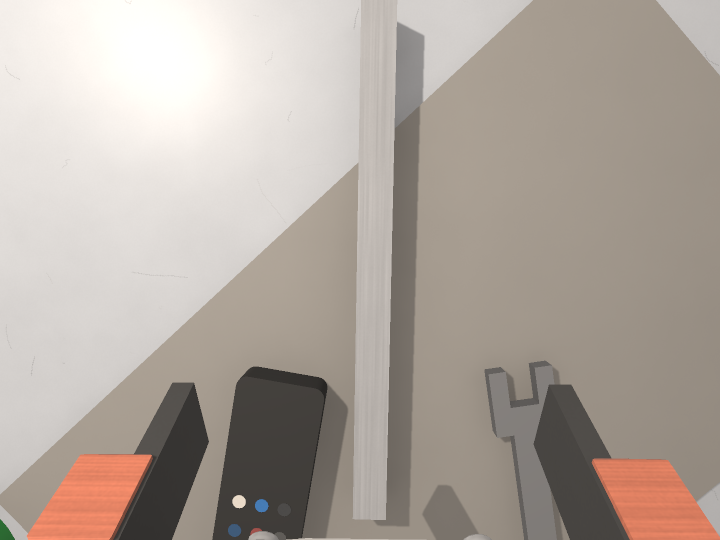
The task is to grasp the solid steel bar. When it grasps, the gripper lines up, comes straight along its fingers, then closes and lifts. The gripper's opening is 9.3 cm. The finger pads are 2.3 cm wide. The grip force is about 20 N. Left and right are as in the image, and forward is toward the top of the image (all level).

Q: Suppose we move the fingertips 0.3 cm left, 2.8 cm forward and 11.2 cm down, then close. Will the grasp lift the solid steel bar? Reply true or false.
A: true
